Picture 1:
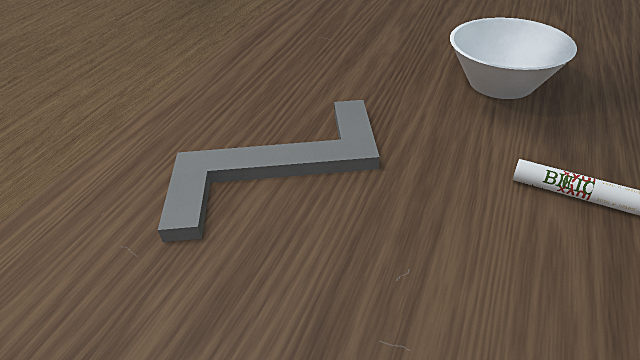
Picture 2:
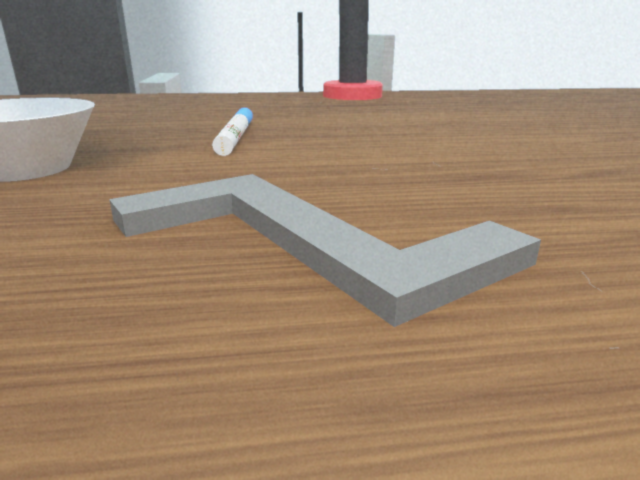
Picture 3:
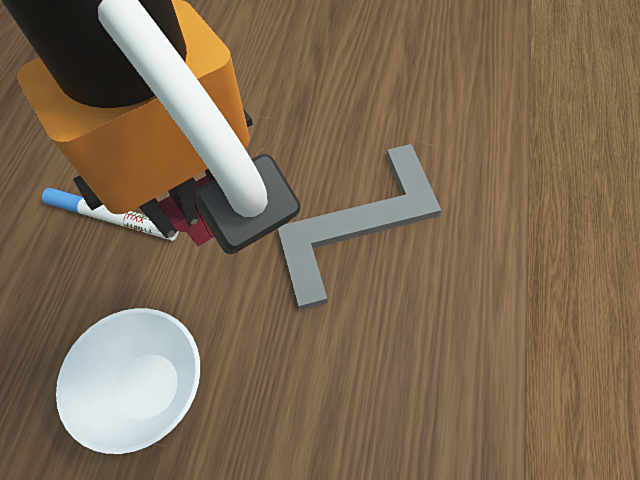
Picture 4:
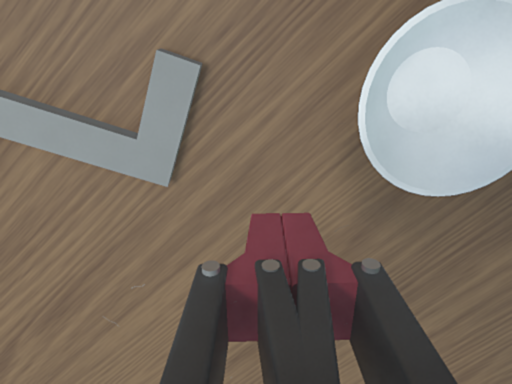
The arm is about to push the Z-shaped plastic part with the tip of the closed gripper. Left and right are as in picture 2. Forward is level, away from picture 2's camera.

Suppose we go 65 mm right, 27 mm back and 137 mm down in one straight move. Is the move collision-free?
No.
